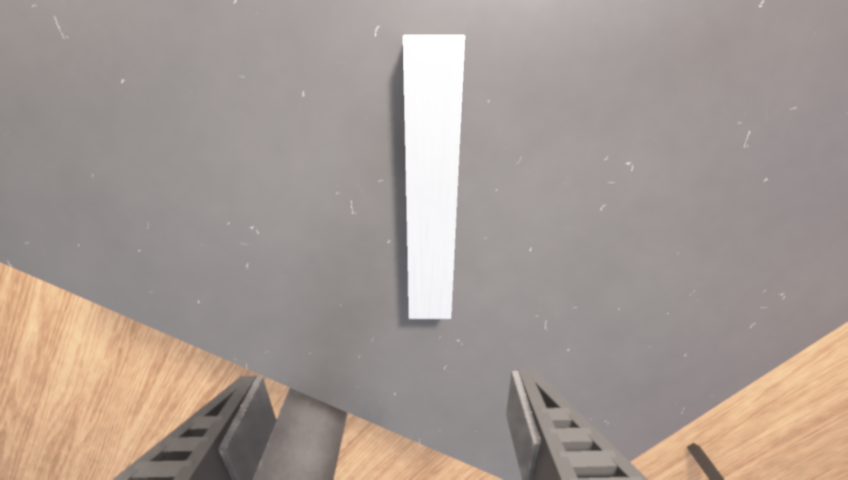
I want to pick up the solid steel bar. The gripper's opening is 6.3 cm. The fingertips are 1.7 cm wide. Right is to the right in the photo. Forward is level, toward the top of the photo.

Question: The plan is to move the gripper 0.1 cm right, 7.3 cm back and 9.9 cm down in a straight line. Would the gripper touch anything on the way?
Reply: No
